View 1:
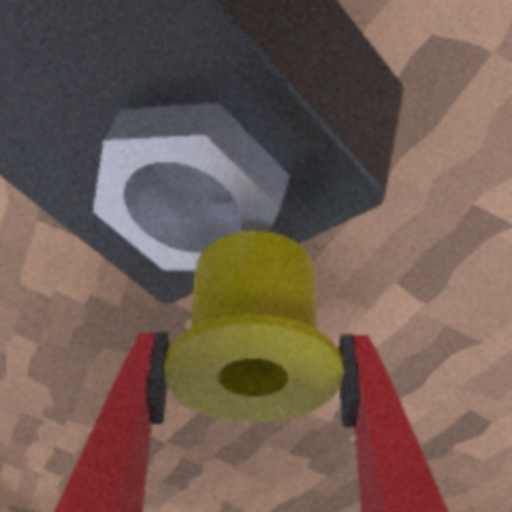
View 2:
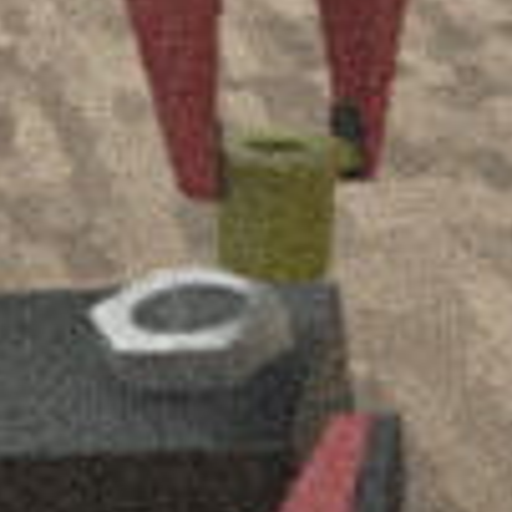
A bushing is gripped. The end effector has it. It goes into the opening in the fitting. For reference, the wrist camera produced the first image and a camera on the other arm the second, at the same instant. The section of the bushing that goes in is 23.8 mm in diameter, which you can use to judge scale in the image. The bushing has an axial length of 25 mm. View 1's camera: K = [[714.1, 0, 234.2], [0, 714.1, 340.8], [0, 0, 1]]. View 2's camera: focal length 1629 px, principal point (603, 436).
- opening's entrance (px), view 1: (182, 210)
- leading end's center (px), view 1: (254, 273)
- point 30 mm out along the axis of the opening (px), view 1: (134, 328)
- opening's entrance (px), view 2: (188, 307)
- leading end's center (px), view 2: (273, 266)
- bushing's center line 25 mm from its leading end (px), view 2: (277, 146)
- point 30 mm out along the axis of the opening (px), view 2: (162, 170)
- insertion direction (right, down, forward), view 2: [0.03, 0.85, 0.52]
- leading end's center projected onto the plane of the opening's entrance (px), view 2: (277, 291)
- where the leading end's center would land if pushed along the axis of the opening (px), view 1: (260, 252)
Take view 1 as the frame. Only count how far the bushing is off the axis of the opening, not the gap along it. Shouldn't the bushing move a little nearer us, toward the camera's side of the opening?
Yes
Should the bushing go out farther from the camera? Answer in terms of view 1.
No
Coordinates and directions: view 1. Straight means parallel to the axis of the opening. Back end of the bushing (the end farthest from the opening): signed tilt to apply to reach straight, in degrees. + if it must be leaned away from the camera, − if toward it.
4°
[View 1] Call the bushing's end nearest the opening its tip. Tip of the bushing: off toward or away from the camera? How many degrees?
Away, 4°
